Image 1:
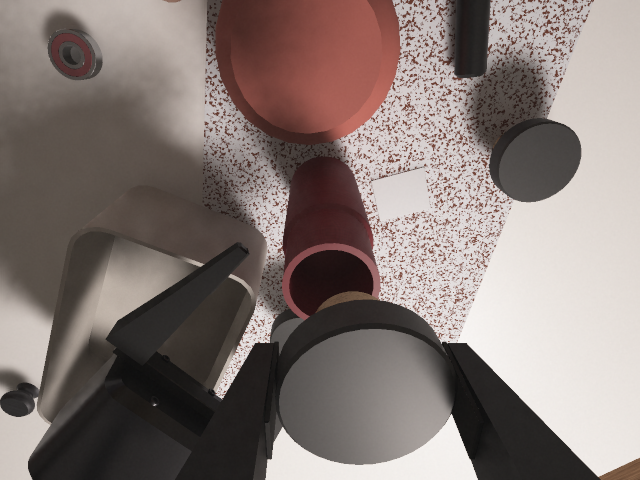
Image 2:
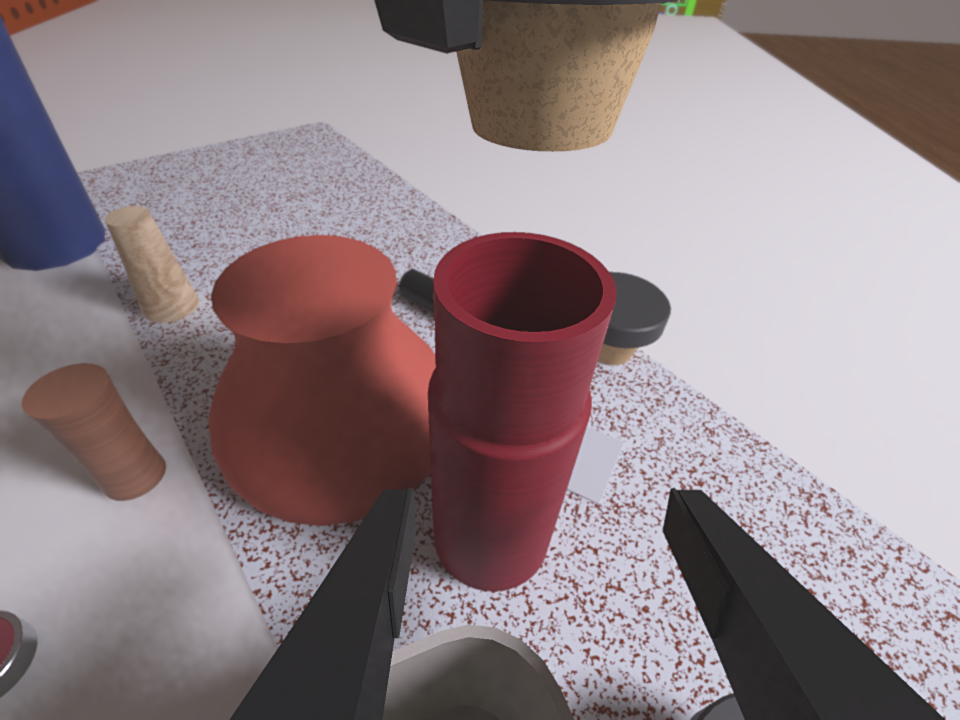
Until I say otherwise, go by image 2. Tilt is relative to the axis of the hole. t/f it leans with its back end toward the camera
false
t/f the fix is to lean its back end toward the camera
true
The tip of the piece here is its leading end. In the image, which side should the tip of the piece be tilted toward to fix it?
Left
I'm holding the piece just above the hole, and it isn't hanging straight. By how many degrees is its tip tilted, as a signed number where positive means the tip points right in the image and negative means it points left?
2°
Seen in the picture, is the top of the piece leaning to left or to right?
left
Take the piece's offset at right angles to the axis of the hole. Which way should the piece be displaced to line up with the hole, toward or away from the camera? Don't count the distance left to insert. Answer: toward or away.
toward
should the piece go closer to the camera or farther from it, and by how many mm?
closer to the camera, 7 mm
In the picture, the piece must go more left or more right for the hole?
More right
